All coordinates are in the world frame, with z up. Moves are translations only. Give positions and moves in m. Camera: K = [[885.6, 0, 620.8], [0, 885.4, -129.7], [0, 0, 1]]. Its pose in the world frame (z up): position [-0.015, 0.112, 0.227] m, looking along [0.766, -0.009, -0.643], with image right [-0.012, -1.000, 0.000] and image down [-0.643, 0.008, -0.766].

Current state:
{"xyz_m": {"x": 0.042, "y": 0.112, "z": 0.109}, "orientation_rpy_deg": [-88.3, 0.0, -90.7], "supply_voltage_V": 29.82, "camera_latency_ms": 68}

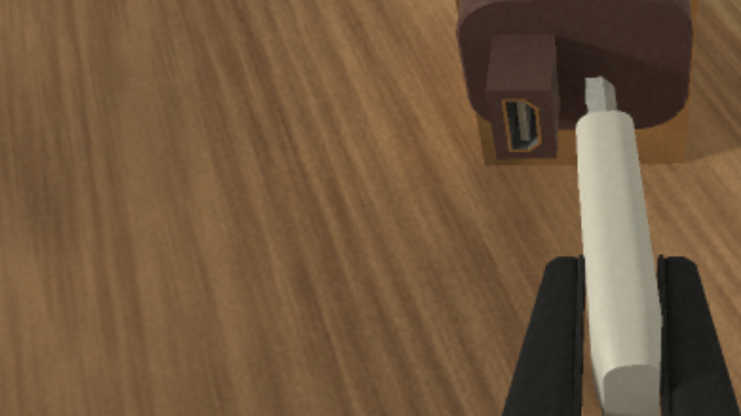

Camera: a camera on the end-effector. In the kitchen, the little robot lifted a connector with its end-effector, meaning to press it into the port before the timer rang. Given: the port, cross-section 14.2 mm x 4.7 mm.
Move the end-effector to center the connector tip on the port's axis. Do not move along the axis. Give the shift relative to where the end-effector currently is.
{"x": 0.000, "y": 0.014, "z": -0.009}

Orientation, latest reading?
[-88.3, 0.0, -90.7]
